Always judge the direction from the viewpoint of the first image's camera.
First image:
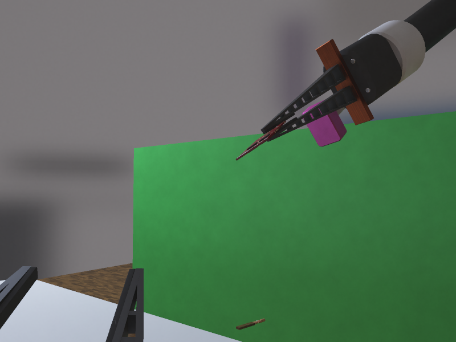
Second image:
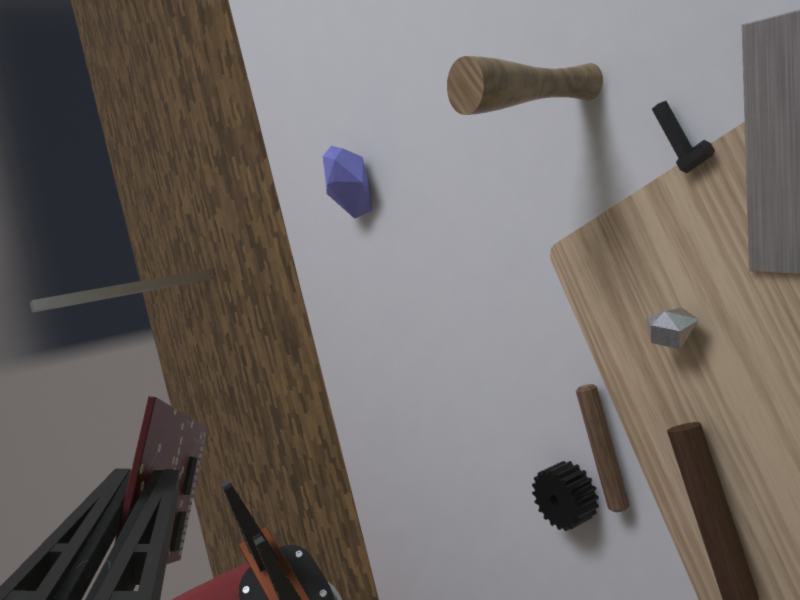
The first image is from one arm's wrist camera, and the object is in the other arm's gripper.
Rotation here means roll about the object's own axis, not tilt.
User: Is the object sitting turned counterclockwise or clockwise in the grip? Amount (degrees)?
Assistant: Counterclockwise, 6.2°
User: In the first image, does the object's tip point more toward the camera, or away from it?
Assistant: Toward
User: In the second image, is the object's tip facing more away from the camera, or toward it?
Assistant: Away
